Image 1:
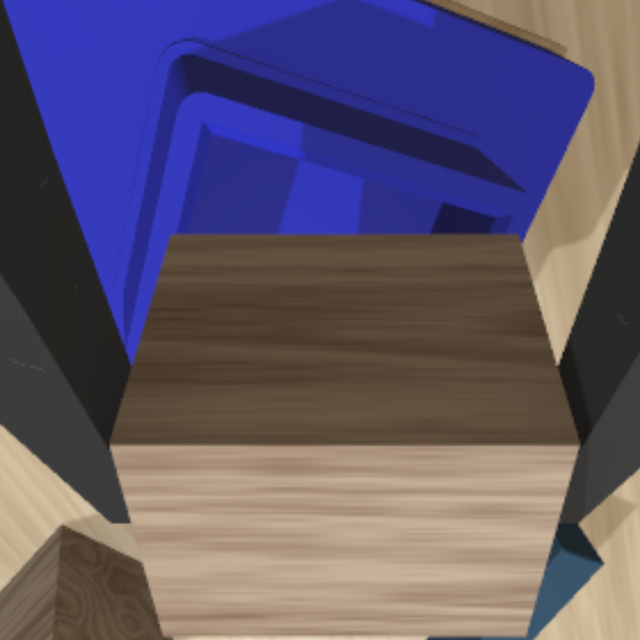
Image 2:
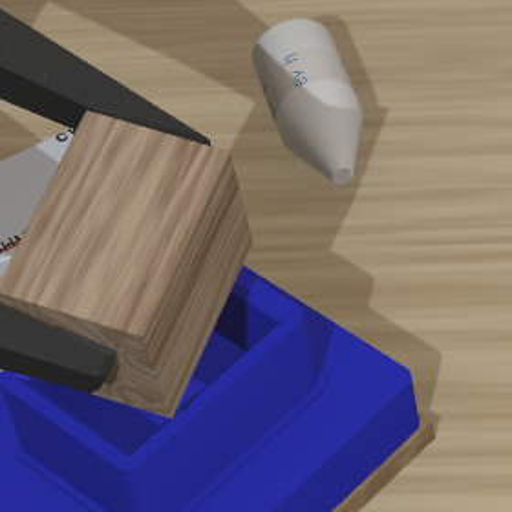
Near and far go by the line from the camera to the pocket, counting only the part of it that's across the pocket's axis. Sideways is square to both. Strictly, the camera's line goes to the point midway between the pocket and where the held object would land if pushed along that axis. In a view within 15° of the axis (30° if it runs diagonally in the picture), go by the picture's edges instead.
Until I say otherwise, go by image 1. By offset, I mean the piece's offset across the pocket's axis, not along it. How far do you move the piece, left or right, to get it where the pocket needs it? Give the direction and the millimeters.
1 mm right

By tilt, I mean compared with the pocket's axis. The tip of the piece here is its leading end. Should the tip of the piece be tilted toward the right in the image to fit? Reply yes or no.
no

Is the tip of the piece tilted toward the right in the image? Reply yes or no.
yes

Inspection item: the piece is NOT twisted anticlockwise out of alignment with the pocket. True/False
False

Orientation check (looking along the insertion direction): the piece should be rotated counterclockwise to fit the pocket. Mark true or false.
False

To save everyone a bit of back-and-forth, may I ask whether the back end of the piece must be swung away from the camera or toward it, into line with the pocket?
Toward

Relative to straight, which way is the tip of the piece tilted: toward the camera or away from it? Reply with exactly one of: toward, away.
toward

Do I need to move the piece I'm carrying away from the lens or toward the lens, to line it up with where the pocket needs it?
I need to move it toward the lens.

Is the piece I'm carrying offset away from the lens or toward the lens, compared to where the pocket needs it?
It's offset away from the lens.

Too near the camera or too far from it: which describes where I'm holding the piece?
Too far from it.
